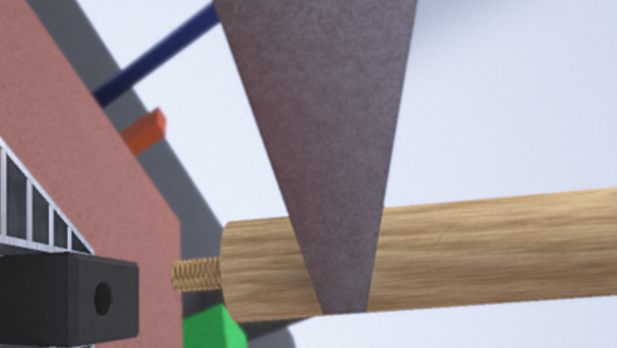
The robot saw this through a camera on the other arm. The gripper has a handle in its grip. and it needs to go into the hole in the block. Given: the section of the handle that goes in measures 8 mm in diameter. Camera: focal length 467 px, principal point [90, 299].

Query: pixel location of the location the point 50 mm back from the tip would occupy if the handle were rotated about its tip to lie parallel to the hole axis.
[418, 269]
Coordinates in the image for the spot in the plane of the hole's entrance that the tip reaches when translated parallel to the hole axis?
[115, 278]
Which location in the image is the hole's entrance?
[103, 299]
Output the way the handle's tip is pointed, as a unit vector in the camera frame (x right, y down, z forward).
[-0.86, 0.05, 0.51]
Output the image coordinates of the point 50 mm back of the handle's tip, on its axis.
[418, 257]
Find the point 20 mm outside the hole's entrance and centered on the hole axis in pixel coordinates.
[177, 299]
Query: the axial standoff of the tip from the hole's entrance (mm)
17.4 mm
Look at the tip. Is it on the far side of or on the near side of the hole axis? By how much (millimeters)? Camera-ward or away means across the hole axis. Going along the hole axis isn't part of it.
Far side, 6.3 mm
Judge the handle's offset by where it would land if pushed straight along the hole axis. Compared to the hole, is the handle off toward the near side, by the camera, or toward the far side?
Toward the far side, 6.3 mm.
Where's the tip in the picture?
[176, 276]
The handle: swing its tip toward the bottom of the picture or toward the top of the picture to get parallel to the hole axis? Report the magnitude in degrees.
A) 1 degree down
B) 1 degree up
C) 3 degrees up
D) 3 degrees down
C
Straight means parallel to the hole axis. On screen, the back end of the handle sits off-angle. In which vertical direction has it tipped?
Up
